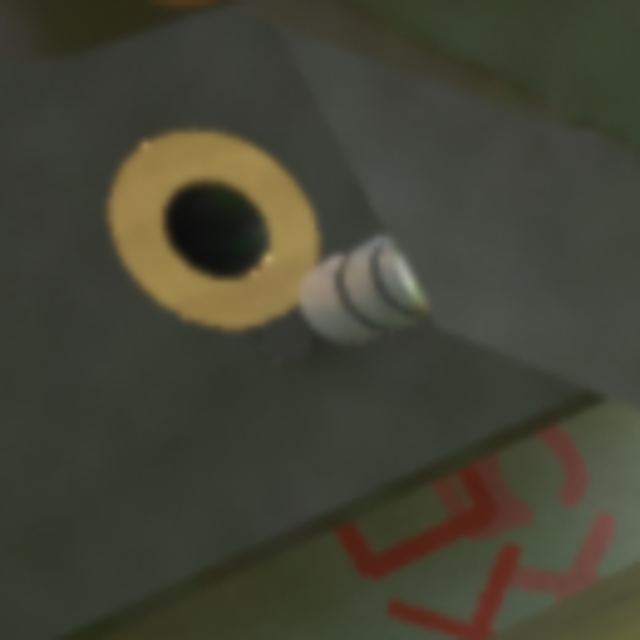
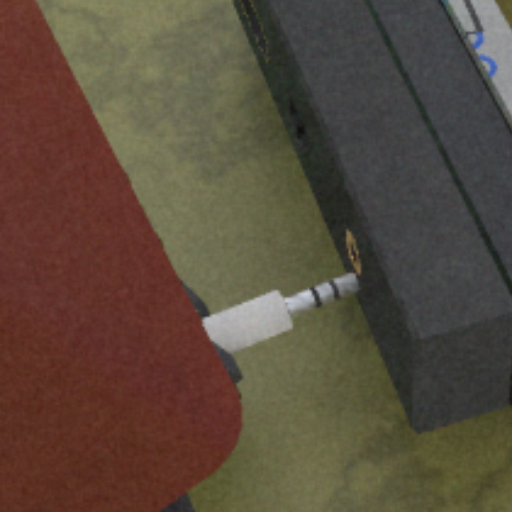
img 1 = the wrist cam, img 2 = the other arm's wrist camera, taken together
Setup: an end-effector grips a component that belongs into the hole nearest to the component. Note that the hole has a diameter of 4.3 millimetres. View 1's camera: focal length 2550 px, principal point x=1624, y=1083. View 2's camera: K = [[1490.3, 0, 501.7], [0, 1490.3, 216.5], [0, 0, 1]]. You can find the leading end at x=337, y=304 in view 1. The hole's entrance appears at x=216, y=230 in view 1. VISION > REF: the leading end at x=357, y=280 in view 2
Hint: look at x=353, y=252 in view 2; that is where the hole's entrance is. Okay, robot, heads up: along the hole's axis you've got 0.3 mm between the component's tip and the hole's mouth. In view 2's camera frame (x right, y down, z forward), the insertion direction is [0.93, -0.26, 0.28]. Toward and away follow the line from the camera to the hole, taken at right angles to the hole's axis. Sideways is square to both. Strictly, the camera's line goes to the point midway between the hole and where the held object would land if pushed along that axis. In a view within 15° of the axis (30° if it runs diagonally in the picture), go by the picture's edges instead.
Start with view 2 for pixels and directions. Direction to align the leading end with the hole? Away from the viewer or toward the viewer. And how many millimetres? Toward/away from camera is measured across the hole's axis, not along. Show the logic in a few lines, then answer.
View 2: leading end at x=357, y=280, hole at x=353, y=252
View 1: leading end at x=337, y=304, hole at x=216, y=230
Let g be the gap along the axis, d the offset away from view 2's camera, and s the offset downward in view 2
s ≈ 4.9 mm
In view 2 it looks 0.6 mm out along the axis: 0.98 g + 0.18 d = 0.6
In view 1 it looks 4.7 mm across the axis (down is positive): 0.75 d + 0.66 s = 4.7
Solving: g = 0.3 mm, d = 2.0 mm
=> Toward, 2.0 mm

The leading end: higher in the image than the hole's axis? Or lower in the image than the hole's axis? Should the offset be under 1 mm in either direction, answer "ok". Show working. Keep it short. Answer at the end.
Leading end at x=357, y=280, hole at x=353, y=252
Gap along the axis ≈ 0.3 mm
Pushed straight in, it lands at x=359, y=279
Its miss has a component of 28.1 px toward the bottom of the picture
Scale that way ≈ 5.73 px/mm
Offset = 28.1 / 5.73 = 4.9 mm
=> Lower

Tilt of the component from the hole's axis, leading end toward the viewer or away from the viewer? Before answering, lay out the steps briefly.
If it were straight, the component would be seen about 80° from end-on
It's seen about 76° from end-on
Its back end leans 80 - 76 = 4° toward the viewer, so its leading end points away from the viewer
=> Away
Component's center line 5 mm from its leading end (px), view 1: x=385, y=286
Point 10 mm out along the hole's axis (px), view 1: x=283, y=195
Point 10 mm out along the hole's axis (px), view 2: x=298, y=267
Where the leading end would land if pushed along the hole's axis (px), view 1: x=335, y=305
